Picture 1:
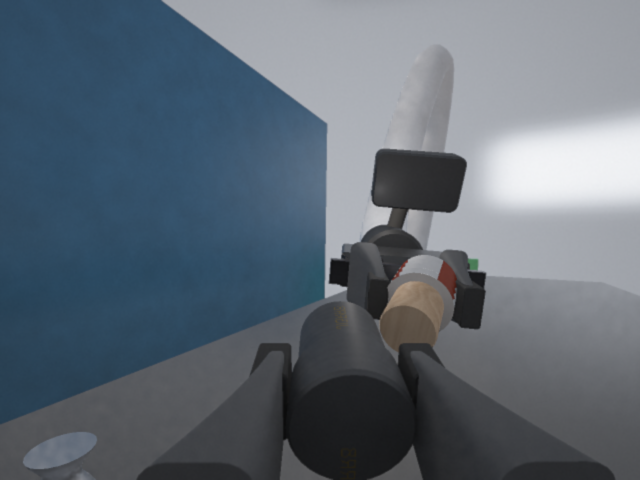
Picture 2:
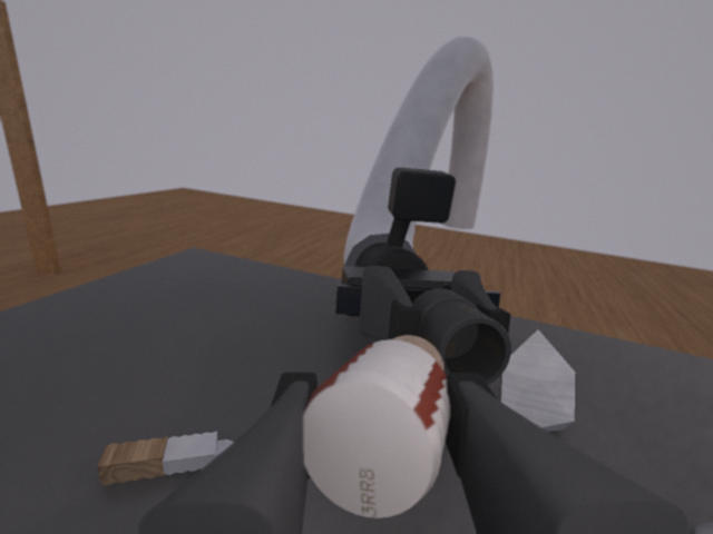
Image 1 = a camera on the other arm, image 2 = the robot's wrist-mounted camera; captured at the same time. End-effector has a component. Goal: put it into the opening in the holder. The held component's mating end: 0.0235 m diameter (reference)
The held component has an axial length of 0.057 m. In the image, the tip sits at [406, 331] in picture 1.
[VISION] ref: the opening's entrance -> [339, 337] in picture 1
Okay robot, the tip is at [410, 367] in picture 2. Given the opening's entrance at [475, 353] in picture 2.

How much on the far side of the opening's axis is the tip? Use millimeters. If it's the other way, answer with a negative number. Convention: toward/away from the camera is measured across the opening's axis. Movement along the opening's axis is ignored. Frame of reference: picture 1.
12
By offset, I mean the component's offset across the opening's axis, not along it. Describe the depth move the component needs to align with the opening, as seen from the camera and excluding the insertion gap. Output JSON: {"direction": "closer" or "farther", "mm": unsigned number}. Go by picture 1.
{"direction": "closer", "mm": 12}
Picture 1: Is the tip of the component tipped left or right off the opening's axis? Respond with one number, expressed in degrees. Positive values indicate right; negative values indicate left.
-25
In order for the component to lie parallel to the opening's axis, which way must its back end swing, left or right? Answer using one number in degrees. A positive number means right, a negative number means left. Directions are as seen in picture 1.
-25
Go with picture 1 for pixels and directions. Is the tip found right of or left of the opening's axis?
right
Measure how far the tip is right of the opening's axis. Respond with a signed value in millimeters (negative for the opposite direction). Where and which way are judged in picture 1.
26
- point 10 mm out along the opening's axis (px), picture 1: [337, 325]
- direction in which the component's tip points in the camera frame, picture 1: [-0.42, 0.26, -0.87]
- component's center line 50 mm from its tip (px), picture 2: [371, 433]
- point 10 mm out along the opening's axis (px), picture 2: [487, 364]
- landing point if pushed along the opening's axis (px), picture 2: [404, 357]
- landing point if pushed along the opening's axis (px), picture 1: [413, 342]
